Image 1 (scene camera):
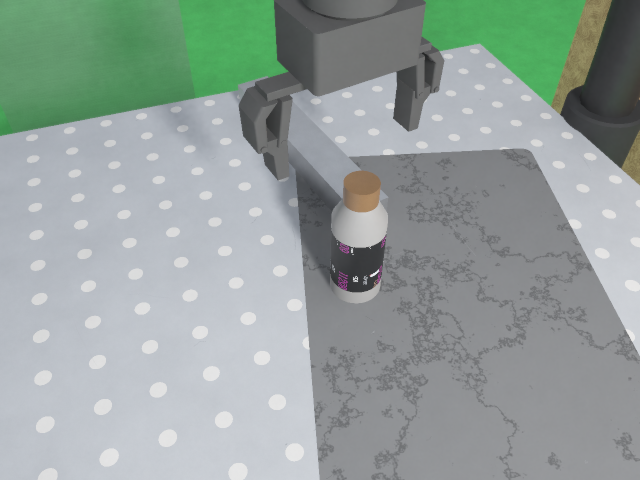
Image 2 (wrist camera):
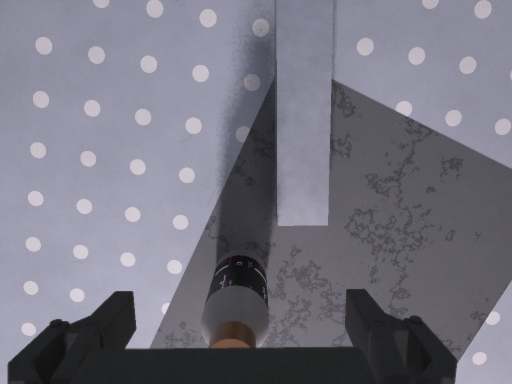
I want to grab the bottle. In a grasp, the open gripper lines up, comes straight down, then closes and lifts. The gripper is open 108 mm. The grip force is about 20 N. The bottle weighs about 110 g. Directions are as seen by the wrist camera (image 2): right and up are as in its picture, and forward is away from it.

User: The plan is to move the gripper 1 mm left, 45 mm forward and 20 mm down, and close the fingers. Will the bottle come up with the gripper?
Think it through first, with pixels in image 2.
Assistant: Open fingertips: [157, 318] and [326, 316]
Their height above the table: 86 mm
Way in: clear.
The fingers overlap it by 32 mm from their tips.
Width at the pads: 40 mm
Once gripped, the pads press on it about 30° from head-on.
Weight: about 110 g
Center of mass: [237, 302], 7 mm horizontally from the middle of where it's gripped
The pads can hold that.
Answer: Yes.

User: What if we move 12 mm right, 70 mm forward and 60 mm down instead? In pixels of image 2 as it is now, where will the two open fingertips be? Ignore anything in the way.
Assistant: [185, 361] and [337, 360]

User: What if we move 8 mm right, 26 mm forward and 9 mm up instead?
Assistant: [164, 279] and [348, 278]

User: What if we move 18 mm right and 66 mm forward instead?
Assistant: [193, 279] and [347, 277]

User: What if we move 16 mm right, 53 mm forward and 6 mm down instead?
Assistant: [186, 293] and [349, 291]

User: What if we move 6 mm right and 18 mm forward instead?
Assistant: [156, 299] and [347, 297]

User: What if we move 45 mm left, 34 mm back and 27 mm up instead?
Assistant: [0, 272] and [259, 269]
